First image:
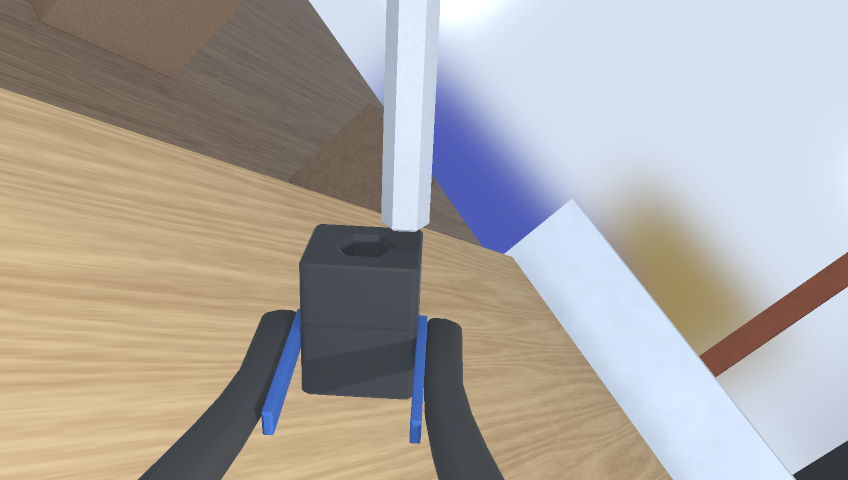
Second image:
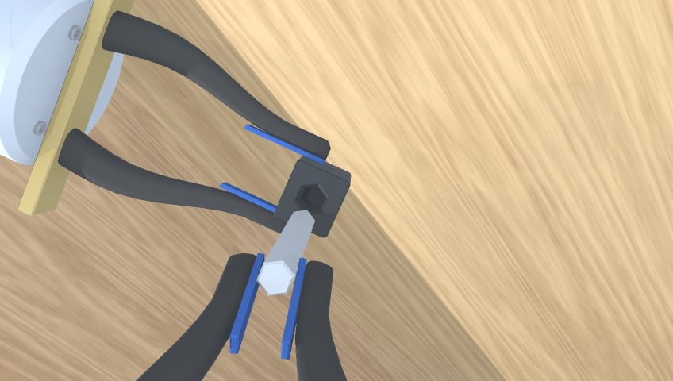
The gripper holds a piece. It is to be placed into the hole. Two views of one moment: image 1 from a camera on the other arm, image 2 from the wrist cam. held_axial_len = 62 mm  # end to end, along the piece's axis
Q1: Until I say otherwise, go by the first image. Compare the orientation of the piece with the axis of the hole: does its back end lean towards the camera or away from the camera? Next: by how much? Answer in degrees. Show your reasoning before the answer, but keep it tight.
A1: If it were straight, the piece would be seen about 68° from end-on
It's seen about 68° from end-on
Its back end leans 68 - 68 = 0°
Answer: 0°
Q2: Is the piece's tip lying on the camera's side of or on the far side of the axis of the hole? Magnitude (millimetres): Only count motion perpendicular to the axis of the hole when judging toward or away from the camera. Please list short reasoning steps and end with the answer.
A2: Tip at (405, 224), hole at (364, 245)
Gap along the axis ≈ 4.3 mm
Pushed straight in, it lands at (404, 247)
Its miss has a component of 0.9 px towards the camera
Scale that way ≈ 2.21 px/mm
Offset = 0.9 / 2.21 = 0.4 mm
Answer: Camera's side, 0.4 mm
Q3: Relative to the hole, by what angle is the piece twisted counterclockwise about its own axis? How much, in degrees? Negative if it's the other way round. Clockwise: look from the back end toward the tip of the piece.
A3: +1
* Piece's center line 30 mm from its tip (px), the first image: (411, 51)
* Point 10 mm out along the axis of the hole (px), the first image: (365, 192)
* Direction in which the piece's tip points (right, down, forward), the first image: [-0.04, 0.92, 0.39]
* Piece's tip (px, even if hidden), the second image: (302, 221)
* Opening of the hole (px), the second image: (311, 199)
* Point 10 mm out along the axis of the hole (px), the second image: (309, 204)
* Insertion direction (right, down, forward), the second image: [0.03, -0.14, 0.99]
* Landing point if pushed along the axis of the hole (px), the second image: (303, 219)
